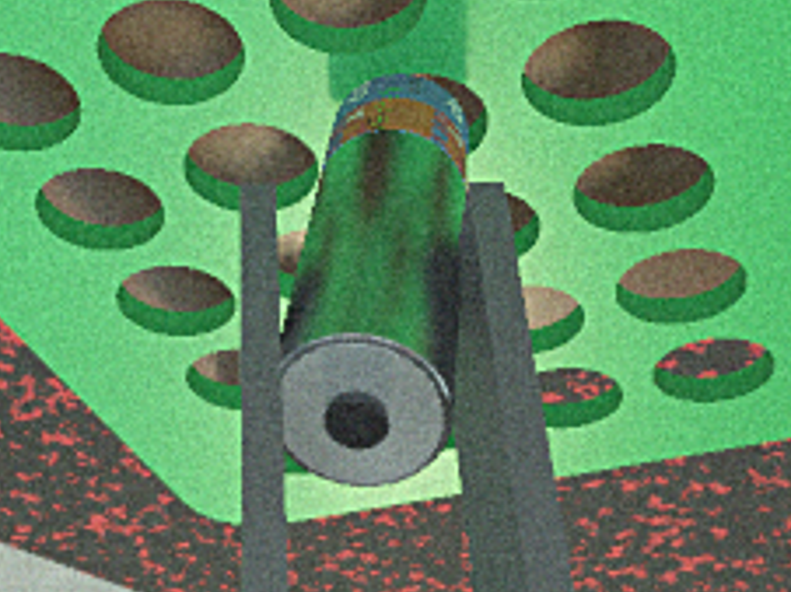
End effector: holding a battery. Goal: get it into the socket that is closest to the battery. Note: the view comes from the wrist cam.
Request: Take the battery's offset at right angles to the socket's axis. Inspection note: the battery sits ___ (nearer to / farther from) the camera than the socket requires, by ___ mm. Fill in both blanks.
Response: Nearer to, 1 mm

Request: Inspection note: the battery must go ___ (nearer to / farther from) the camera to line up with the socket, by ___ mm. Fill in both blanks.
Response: Farther from, 1 mm

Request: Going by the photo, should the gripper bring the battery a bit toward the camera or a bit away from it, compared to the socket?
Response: A bit away from the camera, 1 mm.

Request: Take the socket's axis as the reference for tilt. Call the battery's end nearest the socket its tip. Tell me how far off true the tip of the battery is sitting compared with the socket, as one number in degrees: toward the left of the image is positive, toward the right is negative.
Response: -4.1°

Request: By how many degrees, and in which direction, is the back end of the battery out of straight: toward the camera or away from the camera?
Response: 22.7°, toward the camera

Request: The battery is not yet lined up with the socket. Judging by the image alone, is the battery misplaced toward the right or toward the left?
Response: Toward the left
